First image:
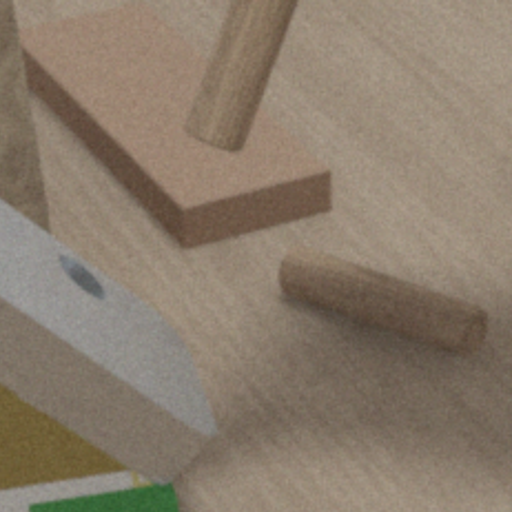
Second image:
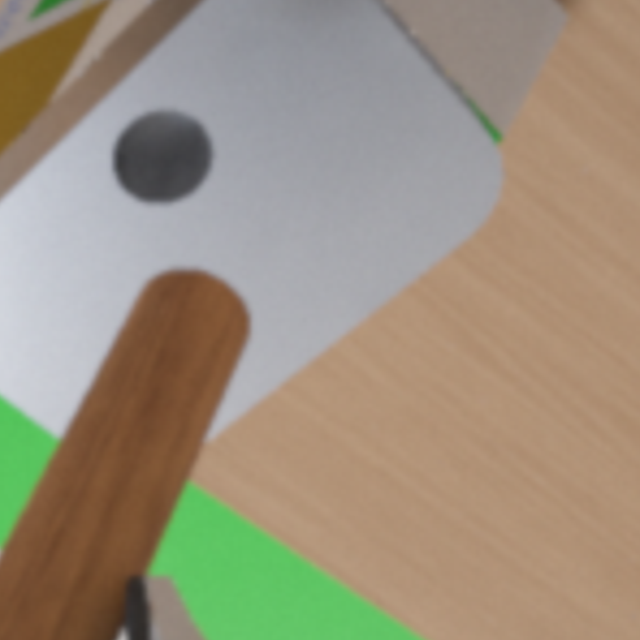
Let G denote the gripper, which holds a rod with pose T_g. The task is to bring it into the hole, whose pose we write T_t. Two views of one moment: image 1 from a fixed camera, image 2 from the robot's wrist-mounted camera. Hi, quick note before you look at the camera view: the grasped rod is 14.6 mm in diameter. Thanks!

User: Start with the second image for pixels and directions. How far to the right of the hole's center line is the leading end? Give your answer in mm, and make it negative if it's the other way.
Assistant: 0
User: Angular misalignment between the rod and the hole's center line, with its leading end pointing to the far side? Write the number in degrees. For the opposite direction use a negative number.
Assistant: -1
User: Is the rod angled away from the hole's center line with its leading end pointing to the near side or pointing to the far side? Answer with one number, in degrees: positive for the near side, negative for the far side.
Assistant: 1
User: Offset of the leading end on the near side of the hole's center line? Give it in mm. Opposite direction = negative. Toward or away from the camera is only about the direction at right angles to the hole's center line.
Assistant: 1
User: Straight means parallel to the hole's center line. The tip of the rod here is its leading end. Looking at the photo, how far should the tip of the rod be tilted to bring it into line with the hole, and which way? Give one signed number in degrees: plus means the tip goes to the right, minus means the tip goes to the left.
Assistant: -22°
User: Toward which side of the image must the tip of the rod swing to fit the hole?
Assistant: Left
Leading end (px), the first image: [212, 141]
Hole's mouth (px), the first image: [82, 277]
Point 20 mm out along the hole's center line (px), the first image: [138, 218]
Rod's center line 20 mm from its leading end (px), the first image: [242, 61]
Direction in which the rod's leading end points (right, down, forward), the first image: [-0.37, 0.89, 0.27]
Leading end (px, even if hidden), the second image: [194, 315]
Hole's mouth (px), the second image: [162, 158]
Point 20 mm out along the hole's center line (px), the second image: [174, 222]
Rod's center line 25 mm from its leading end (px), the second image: [131, 446]
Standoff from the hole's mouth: 46 mm
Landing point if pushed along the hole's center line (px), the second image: [162, 151]
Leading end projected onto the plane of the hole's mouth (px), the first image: [84, 277]
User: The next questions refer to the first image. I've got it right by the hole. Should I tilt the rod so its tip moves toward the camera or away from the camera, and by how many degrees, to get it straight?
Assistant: Tip away from the camera, 2°
